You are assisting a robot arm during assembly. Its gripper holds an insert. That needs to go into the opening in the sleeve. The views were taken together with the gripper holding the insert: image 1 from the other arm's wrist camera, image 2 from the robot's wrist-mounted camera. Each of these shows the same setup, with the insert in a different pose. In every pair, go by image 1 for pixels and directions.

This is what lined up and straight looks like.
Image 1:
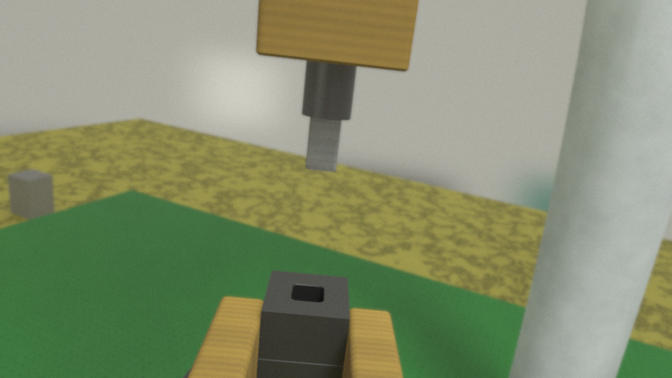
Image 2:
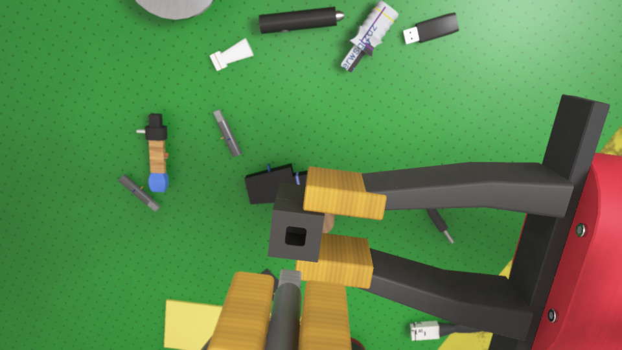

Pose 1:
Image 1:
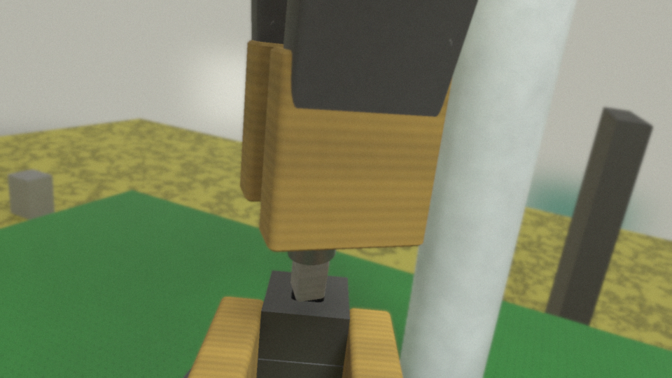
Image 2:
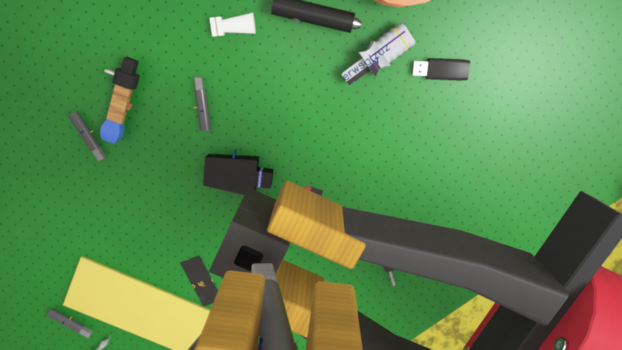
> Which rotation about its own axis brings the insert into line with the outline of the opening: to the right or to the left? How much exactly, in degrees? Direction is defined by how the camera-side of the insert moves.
19° left

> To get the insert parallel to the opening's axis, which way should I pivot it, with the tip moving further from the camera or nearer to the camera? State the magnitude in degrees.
15° nearer

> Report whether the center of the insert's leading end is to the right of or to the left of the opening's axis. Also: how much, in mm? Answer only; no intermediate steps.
0.2 mm left

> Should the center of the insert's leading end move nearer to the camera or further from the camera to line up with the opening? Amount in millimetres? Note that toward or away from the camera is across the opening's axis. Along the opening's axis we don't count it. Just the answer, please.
4.8 mm further
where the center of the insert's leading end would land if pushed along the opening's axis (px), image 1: (305, 304)
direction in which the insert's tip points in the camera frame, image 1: [-0.12, 0.83, 0.54]

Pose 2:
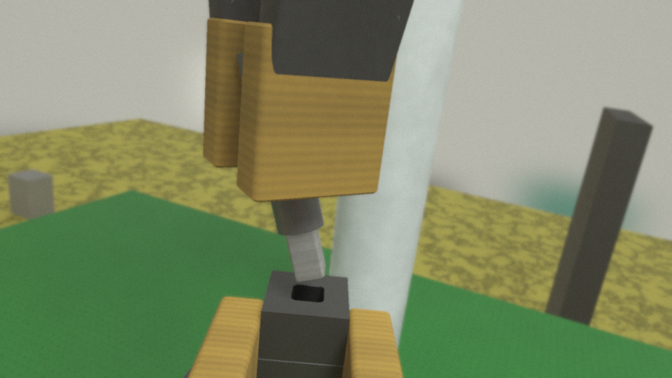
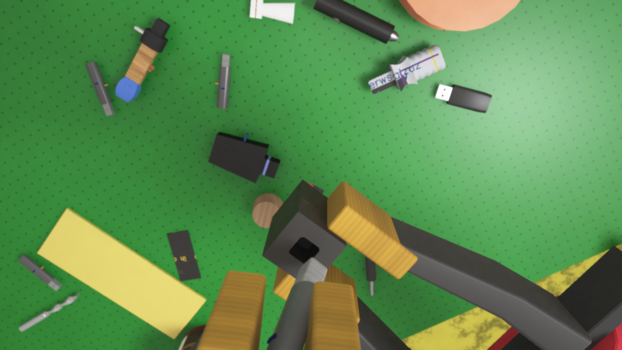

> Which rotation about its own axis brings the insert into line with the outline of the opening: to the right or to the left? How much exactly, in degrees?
1° right

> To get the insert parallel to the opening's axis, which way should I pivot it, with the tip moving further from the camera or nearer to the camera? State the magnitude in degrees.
3° further

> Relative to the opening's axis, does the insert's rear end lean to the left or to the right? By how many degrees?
17° left

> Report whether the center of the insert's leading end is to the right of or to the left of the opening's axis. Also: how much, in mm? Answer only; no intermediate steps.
0.3 mm right

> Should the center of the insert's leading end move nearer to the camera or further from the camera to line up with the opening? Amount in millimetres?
3.7 mm further
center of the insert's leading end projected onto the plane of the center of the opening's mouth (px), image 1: (308, 301)
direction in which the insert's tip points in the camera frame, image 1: [0.19, 0.95, 0.25]

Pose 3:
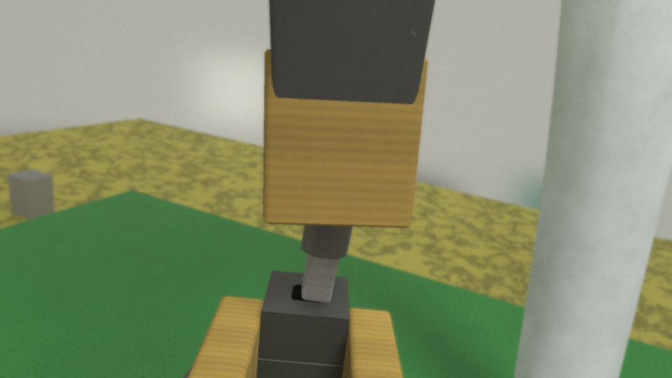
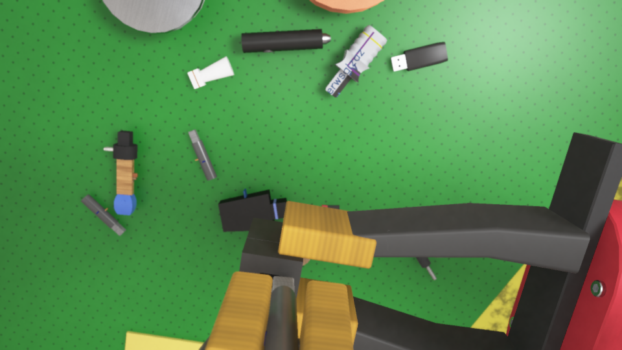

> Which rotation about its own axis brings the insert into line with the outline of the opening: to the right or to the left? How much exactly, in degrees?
3° left

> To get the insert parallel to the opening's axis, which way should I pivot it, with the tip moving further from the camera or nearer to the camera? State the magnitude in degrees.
2° nearer

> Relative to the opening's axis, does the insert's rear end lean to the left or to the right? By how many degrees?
4° right

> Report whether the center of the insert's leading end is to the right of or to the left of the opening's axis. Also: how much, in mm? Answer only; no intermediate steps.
1.7 mm right

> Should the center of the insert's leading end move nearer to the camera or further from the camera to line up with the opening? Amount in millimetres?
4.3 mm further
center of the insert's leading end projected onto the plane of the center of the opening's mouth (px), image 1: (314, 303)
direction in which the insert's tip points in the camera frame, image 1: [-0.18, 0.93, 0.33]

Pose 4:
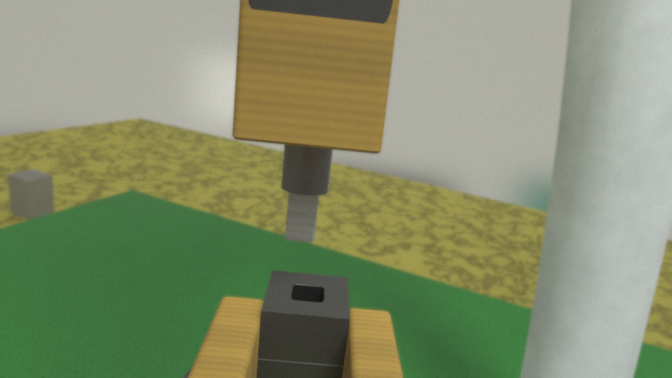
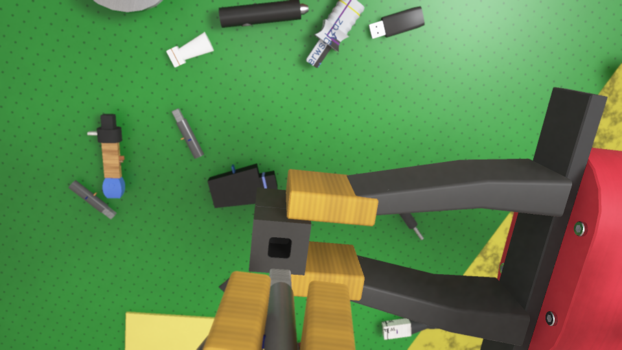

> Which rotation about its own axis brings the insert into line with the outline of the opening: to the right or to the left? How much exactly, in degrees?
0°

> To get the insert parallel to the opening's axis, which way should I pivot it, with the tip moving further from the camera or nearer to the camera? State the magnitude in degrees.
0°

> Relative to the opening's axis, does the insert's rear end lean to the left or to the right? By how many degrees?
0°

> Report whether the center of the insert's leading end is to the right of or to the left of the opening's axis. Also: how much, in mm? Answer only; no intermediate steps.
2.9 mm left

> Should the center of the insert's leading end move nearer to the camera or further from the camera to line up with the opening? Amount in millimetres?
0.0 mm
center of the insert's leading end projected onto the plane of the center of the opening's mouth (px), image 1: (295, 291)
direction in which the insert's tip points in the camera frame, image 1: [-0.11, 0.95, 0.30]
